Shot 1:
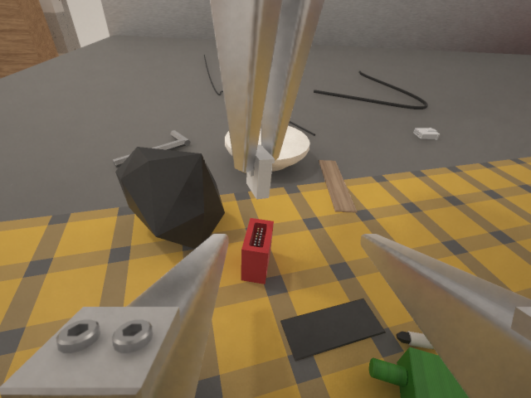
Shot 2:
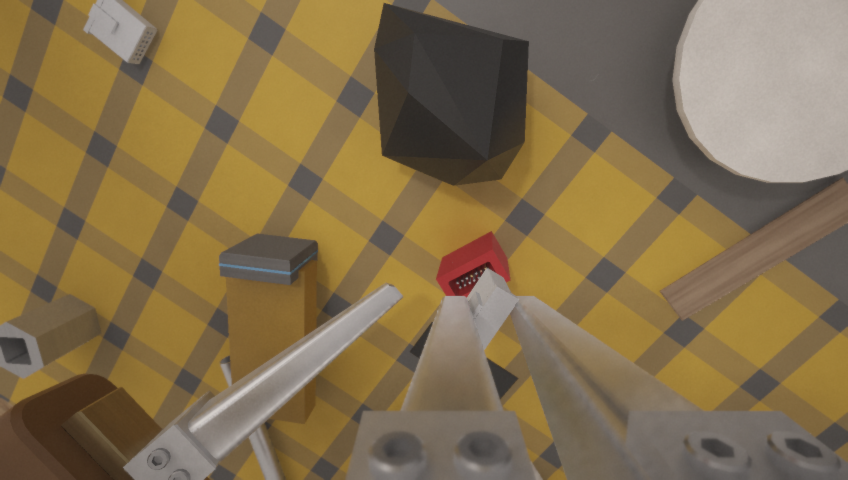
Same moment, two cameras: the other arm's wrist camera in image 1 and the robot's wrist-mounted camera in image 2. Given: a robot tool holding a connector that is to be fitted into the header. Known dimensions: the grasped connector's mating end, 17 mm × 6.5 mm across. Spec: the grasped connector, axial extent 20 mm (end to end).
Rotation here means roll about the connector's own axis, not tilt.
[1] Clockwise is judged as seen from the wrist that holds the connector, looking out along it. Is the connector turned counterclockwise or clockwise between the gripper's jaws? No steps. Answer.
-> clockwise
